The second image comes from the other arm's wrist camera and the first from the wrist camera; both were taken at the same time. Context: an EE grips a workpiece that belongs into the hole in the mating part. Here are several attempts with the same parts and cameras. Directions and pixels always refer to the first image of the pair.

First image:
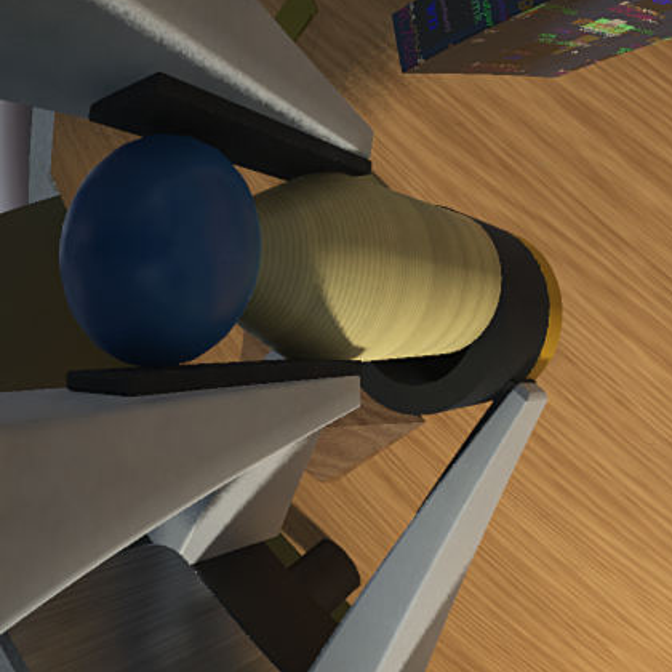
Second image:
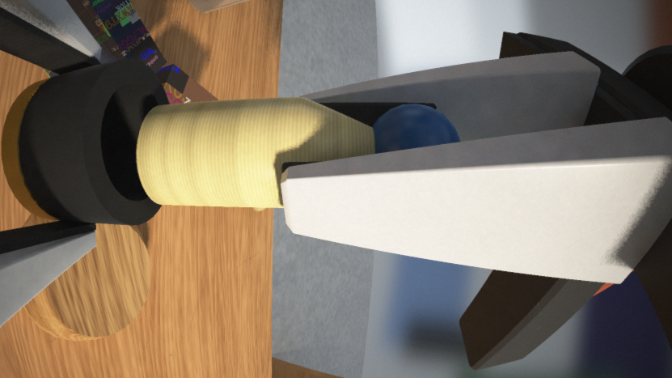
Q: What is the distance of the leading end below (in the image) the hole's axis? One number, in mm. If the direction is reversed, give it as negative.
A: -4.1

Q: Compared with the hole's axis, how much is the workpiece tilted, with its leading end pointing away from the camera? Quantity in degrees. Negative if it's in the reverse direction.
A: 1

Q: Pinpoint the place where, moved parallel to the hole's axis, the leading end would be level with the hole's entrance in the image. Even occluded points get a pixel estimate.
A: (446,283)

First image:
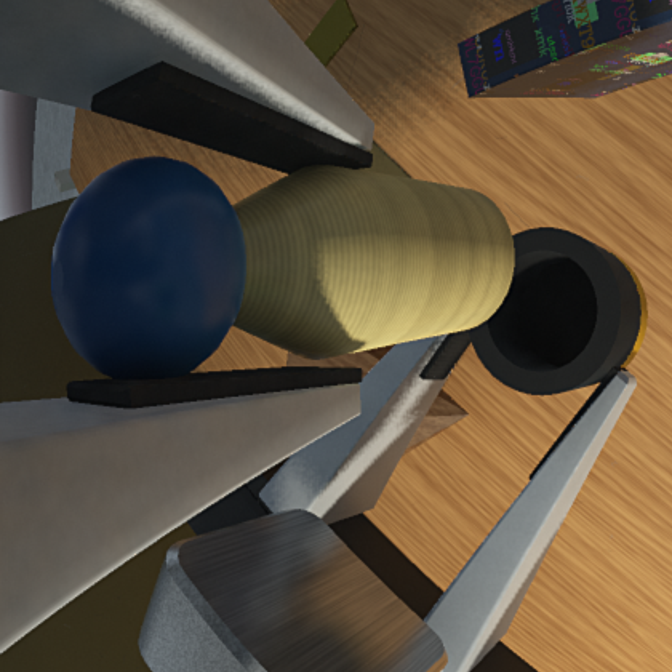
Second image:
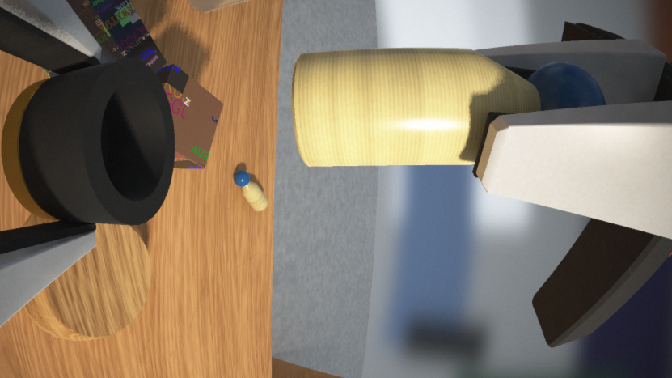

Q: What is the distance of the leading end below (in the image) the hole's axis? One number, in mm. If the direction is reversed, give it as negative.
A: -5.5

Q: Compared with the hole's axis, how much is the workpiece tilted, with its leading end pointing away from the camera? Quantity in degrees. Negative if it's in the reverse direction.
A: -4

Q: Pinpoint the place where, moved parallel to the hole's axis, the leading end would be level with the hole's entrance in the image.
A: (535,278)
